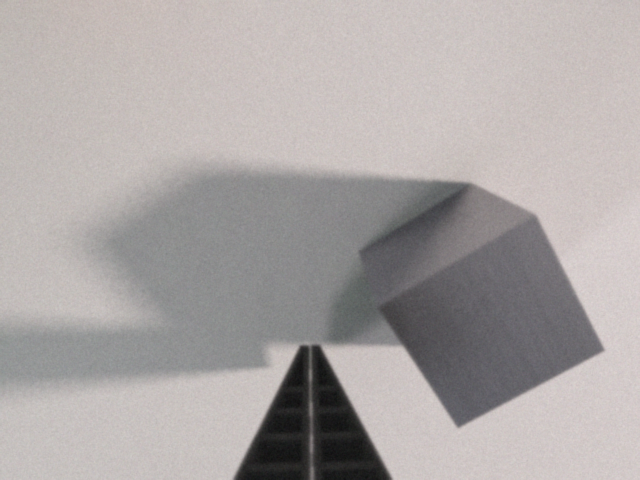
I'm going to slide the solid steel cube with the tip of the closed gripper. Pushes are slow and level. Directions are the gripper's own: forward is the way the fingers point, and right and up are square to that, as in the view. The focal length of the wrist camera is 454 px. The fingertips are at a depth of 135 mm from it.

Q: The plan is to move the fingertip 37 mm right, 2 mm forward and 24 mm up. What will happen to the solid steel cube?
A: It slides along with almost no turn.

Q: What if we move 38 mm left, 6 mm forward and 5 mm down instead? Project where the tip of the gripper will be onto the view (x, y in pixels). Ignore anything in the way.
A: (186, 367)
